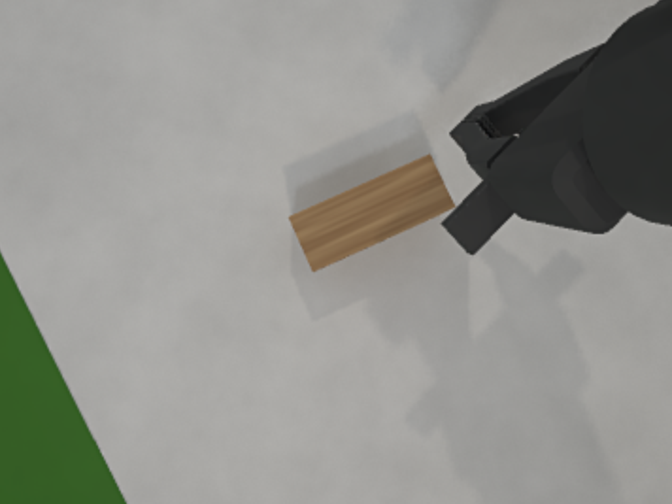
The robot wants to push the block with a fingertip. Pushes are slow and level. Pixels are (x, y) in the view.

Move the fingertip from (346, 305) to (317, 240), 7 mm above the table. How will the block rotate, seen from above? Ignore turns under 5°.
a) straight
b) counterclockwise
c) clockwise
c
